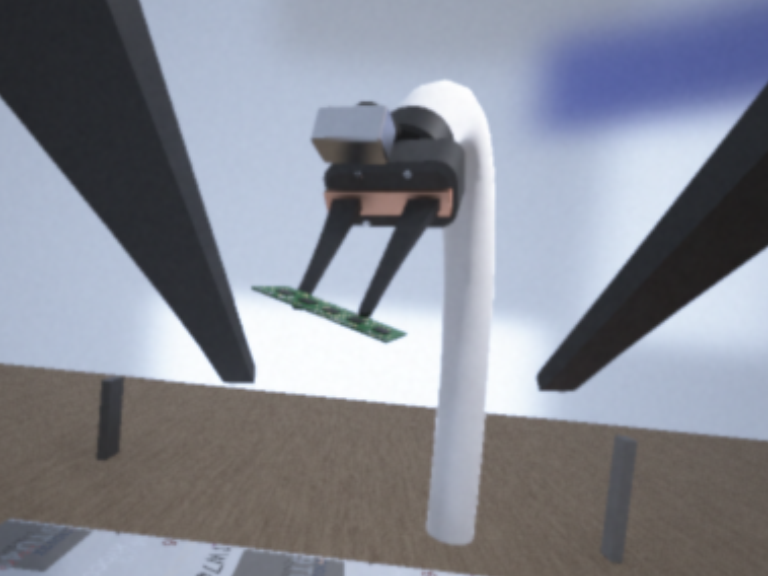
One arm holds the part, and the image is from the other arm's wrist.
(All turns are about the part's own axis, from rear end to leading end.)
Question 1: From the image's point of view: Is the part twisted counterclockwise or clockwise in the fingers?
clockwise
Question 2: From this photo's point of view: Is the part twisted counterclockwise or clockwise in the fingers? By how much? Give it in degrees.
clockwise, 14°
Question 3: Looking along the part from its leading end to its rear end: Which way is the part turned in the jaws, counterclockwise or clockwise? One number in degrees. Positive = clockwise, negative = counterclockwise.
14
